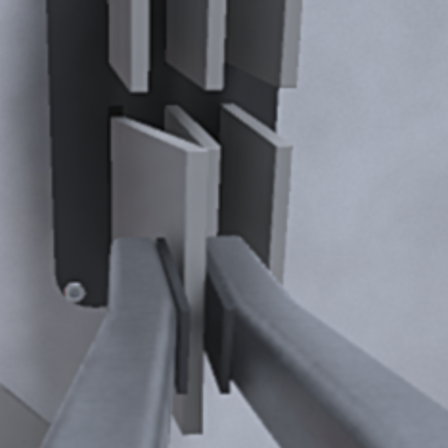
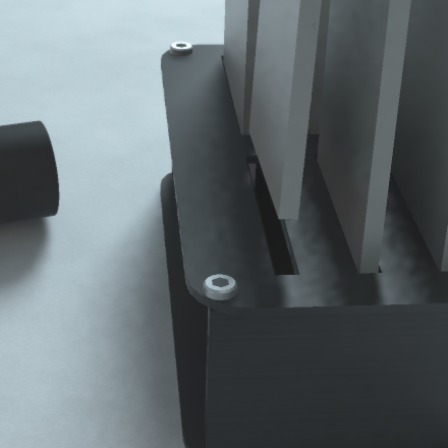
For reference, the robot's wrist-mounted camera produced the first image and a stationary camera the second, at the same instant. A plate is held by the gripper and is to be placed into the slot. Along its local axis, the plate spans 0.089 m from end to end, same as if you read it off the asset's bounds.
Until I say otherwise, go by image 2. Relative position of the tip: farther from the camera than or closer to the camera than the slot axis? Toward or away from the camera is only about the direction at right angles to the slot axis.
closer
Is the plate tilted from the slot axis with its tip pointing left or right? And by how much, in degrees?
left, 2°
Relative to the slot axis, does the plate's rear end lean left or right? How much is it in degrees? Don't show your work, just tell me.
right, 2°
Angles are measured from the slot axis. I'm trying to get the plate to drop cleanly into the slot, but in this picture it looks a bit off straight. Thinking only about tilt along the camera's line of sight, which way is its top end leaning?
Away from the camera
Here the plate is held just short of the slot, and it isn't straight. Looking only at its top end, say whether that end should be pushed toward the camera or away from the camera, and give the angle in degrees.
Toward the camera, 7°
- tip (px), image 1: [118, 206]
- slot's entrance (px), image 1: [117, 192]
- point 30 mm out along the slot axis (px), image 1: [127, 225]
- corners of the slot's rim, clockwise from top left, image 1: [109, 107], [123, 106], [124, 272], [110, 273]
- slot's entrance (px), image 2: [270, 209]
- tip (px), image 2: [271, 171]
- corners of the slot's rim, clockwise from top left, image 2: [246, 156], [265, 156], [297, 273], [276, 274]
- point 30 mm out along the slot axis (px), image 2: [278, 63]
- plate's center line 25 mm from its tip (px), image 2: [283, 41]
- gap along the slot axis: 8.8 mm
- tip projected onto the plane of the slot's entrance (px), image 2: [268, 213]
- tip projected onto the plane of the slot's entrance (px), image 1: [115, 197]
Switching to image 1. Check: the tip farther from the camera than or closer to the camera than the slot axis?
farther
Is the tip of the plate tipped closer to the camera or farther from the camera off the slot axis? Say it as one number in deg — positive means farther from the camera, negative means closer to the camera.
5
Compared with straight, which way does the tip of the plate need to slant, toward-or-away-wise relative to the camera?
Toward the camera
